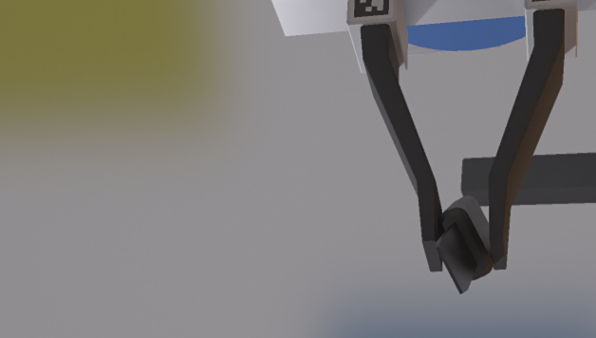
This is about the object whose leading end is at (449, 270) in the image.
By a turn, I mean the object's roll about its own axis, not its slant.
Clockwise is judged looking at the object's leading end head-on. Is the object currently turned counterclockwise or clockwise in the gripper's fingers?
counterclockwise
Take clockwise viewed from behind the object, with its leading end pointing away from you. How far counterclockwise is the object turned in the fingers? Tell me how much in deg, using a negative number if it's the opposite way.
-25
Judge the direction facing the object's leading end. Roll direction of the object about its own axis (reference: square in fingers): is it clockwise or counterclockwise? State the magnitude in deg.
counterclockwise, 25°
